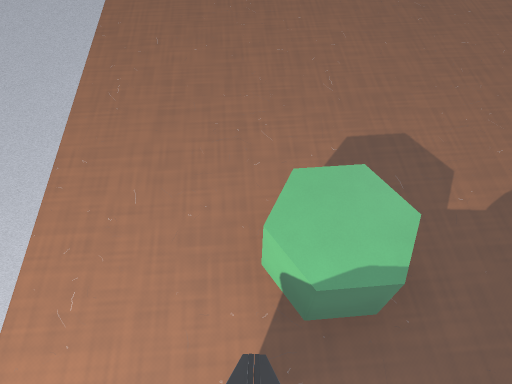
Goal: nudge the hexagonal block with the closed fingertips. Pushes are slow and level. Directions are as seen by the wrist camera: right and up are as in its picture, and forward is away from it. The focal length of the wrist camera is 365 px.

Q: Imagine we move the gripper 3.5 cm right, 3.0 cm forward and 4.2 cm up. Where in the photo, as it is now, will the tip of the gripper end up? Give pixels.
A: [318, 267]

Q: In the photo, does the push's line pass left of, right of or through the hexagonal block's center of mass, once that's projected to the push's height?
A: Through it

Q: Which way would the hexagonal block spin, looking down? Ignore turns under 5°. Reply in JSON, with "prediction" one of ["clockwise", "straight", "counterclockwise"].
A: {"prediction": "straight"}

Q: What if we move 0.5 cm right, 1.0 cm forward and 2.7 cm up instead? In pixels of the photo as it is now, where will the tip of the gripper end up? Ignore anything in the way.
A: [264, 305]

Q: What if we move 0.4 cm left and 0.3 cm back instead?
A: [246, 373]

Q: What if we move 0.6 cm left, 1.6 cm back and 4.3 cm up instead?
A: [239, 288]
